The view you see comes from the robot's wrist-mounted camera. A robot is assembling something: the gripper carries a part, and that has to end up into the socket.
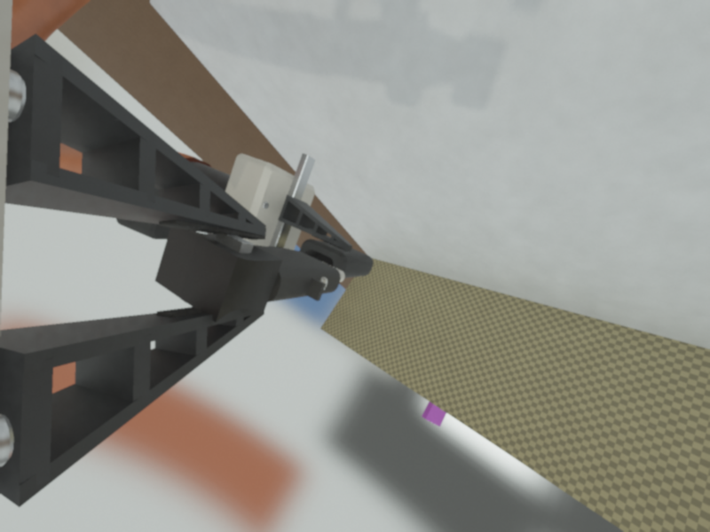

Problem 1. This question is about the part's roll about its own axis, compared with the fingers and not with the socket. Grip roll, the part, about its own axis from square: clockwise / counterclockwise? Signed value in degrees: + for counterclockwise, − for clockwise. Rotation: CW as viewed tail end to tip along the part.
-22.4

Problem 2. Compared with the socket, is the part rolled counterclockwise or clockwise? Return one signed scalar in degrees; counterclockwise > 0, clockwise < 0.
0.5

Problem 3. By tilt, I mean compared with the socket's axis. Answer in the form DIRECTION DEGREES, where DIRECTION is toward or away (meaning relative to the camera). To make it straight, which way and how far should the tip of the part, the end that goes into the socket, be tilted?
away 2.1

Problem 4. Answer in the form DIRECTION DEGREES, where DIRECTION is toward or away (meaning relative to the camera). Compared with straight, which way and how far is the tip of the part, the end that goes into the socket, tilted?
toward 2.1

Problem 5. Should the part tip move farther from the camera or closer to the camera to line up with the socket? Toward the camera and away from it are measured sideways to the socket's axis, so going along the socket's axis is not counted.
Farther

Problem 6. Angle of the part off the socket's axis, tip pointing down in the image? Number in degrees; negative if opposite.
1.2

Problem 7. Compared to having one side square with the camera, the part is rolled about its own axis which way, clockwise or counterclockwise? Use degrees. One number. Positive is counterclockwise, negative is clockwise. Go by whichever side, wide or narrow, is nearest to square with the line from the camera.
-22.7

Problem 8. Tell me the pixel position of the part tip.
[329, 271]

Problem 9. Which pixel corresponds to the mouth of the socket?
[318, 259]

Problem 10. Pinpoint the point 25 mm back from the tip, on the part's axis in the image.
[303, 270]

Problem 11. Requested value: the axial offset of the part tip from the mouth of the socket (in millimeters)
24.4

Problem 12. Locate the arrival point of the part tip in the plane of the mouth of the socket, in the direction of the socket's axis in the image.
[347, 270]
